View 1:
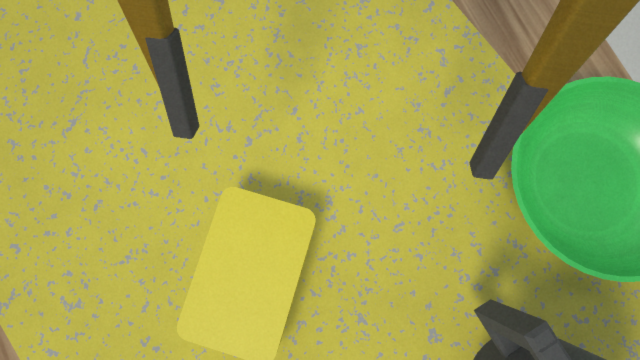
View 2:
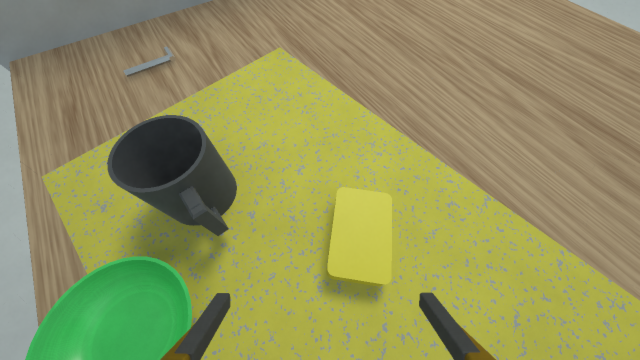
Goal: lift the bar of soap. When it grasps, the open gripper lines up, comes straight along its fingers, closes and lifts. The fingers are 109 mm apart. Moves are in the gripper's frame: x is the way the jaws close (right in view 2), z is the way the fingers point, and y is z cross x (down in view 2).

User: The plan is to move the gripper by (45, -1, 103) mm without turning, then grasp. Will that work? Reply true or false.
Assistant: true

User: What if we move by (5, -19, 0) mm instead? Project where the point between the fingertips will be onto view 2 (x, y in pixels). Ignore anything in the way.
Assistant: (334, 268)
